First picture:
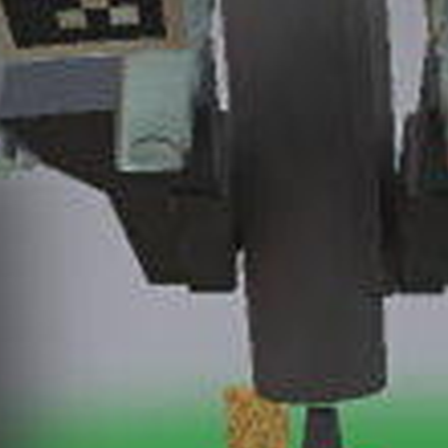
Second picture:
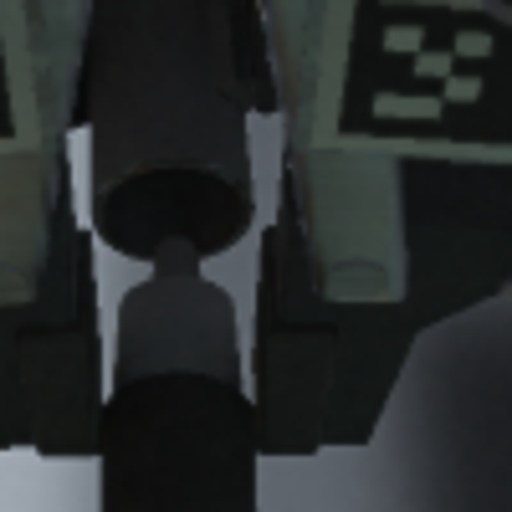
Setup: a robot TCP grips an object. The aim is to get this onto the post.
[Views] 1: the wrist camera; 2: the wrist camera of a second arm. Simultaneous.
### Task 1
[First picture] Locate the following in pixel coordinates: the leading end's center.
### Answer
x=321, y=389

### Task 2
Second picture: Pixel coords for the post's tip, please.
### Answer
x=176, y=248

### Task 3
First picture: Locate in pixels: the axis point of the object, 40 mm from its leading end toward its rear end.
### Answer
x=297, y=54

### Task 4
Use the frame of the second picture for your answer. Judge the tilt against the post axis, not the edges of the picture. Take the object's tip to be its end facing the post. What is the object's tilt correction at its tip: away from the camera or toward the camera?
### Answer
The tip needs 2° away from the camera.

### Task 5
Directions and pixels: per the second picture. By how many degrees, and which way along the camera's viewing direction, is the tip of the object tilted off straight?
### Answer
2° toward the camera

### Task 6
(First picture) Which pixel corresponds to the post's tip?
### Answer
x=321, y=408

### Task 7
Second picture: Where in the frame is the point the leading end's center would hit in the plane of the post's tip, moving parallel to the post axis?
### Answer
x=173, y=236

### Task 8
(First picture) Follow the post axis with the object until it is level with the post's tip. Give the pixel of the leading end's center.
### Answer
x=321, y=412

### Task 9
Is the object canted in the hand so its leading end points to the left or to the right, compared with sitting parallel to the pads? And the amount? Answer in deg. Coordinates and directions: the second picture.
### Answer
Right, 5 degrees

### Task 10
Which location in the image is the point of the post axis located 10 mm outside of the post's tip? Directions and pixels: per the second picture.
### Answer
x=175, y=178

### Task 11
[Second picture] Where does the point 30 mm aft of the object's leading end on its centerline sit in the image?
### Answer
x=161, y=34

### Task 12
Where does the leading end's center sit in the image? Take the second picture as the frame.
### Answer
x=173, y=215

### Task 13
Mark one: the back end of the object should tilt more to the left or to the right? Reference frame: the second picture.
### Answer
right

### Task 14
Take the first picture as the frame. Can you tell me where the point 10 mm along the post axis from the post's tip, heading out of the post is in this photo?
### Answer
x=319, y=328
